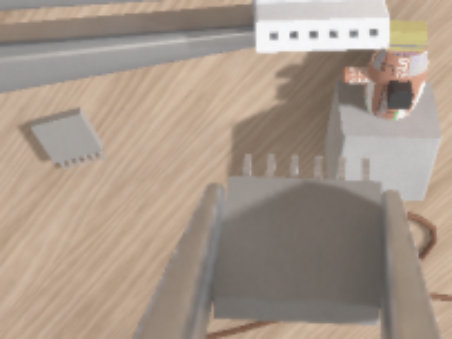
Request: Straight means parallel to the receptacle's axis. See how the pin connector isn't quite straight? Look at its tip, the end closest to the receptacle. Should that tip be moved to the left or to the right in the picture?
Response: Left
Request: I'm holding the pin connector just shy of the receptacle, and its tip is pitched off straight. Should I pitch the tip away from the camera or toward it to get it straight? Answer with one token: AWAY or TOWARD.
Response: AWAY
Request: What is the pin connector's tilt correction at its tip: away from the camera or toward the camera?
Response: The tip needs 10.0° away from the camera.
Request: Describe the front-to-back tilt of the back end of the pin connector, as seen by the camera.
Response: Leaning away from the camera
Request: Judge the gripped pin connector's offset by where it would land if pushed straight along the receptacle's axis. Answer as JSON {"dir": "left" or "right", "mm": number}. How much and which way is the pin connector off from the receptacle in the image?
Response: {"dir": "left", "mm": 6}
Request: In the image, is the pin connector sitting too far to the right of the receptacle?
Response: No
